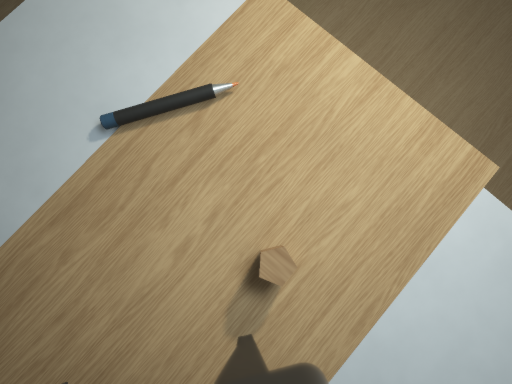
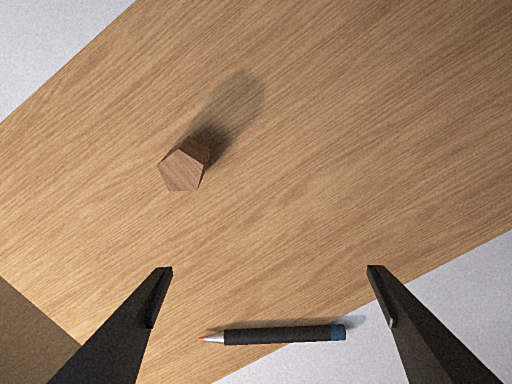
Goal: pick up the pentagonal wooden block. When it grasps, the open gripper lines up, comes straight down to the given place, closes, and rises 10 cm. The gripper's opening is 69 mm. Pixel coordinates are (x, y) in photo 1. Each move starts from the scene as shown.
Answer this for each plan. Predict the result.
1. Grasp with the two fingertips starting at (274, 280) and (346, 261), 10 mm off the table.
A finger hits the pentagonal wooden block on the way in.
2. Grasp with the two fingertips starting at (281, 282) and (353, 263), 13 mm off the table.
A finger hits the pentagonal wooden block on the way in.
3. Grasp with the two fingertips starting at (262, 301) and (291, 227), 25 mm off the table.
It's held firmly, and lifts cleanly.
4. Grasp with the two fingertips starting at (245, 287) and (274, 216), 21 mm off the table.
A finger catches its edge, and pushes it aside.
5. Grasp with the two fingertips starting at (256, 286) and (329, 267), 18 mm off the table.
It slips out as the fingers close.
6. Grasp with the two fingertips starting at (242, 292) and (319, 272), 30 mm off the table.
It slips out as the fingers close.
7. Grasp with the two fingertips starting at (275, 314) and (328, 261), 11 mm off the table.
The fingers miss it, and close on air.
